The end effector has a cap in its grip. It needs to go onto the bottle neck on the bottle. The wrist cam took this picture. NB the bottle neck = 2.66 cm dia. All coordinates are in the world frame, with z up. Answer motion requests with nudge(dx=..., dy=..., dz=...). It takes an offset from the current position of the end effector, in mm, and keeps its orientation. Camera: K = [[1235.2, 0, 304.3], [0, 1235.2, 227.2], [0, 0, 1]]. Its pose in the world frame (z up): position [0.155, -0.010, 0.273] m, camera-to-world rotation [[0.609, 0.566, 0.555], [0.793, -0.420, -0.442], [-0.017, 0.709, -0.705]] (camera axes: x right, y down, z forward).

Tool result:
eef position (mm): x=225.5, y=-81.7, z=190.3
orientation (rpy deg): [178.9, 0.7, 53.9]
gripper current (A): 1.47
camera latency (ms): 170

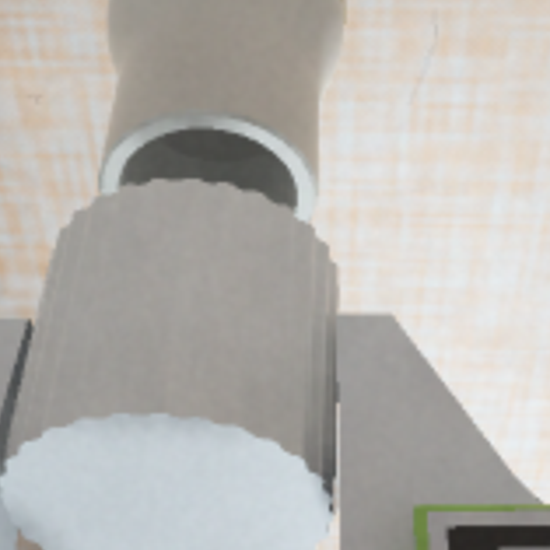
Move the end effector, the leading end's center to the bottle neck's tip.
nudge(dx=2.9, dy=-2.3, dz=-17.1)

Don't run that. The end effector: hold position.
nudge(dx=0.0, dy=0.0, dz=0.0)

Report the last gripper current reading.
1.47 A
